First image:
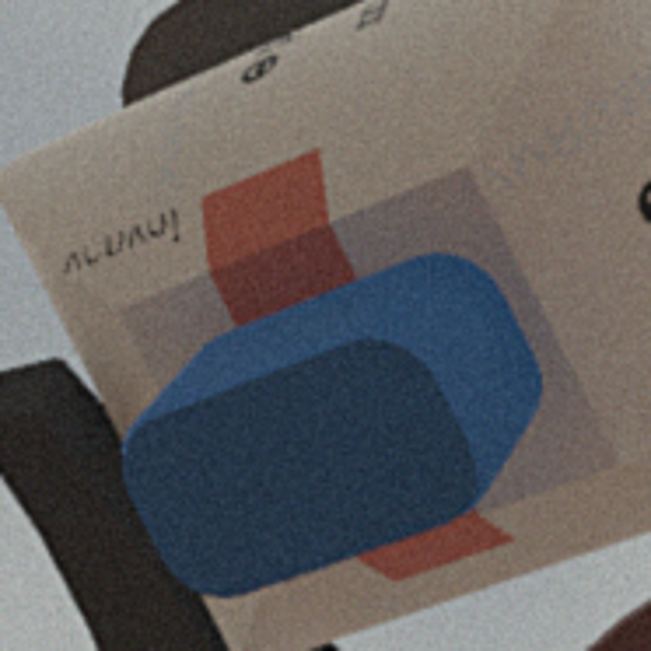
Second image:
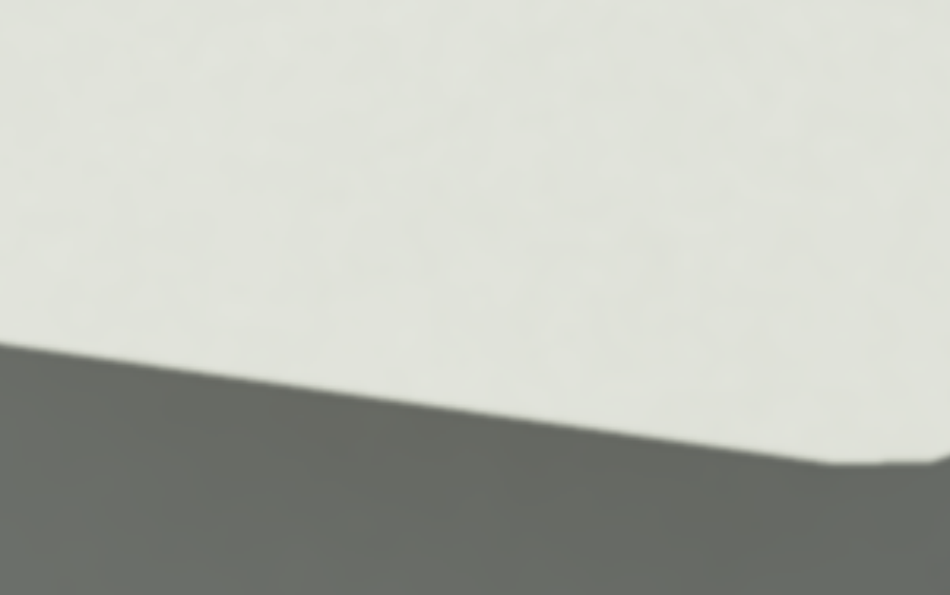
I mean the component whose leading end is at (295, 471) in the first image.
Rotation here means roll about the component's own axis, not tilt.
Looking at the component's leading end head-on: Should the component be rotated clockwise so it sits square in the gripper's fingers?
Yes

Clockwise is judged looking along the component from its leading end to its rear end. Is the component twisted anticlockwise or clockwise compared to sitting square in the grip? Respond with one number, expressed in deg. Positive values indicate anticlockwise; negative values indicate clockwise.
8.6

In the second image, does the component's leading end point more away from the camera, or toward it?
Away
